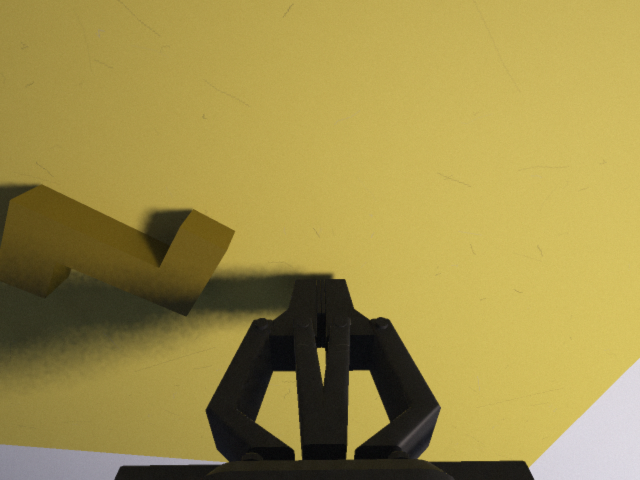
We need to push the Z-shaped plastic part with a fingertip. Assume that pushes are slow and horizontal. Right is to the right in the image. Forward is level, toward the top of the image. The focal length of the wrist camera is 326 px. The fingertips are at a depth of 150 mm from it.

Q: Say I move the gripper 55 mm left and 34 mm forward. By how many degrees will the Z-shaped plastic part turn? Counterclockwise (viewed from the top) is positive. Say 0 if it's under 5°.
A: 22

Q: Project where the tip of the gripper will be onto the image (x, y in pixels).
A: [184, 233]
